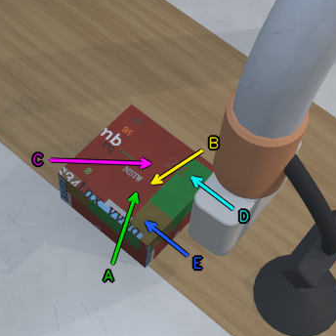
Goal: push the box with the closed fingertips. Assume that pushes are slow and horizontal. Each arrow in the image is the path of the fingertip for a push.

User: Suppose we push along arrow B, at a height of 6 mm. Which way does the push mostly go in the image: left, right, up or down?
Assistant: left

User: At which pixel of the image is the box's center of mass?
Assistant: [138, 184]

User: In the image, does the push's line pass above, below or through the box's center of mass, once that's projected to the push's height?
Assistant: Through it

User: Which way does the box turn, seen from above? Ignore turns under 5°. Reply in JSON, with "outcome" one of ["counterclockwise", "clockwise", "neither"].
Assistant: {"outcome": "neither"}
